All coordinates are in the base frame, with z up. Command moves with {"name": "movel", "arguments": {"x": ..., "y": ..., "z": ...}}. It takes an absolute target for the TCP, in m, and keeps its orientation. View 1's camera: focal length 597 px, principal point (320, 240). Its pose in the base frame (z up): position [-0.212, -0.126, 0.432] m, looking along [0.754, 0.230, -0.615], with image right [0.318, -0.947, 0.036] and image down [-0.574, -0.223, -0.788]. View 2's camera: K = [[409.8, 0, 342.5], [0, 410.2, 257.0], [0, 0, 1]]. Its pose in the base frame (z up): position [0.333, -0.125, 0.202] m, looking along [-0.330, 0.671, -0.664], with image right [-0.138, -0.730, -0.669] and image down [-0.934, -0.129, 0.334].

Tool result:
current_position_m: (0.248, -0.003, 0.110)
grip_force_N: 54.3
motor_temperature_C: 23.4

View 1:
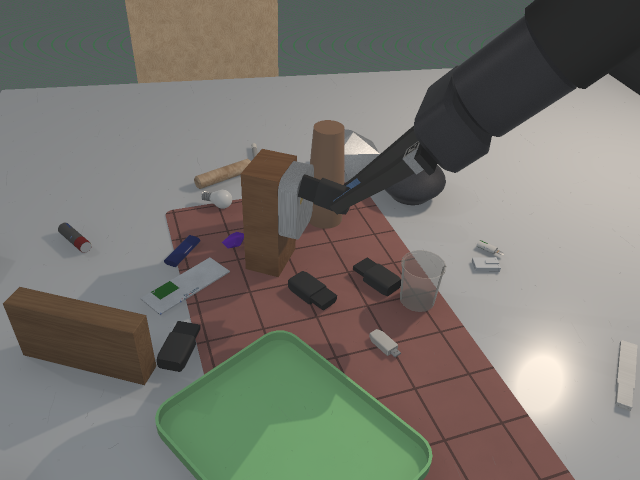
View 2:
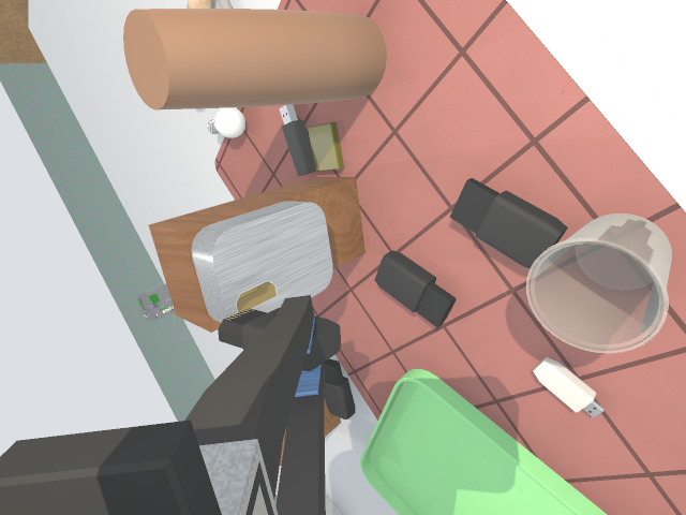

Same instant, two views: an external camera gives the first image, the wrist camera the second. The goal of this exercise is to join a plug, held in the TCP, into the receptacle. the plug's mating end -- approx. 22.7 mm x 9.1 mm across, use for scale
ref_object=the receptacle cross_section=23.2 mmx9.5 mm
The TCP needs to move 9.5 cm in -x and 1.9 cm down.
{"name": "movel", "arguments": {"x": 0.153, "y": -0.003, "z": 0.091}}
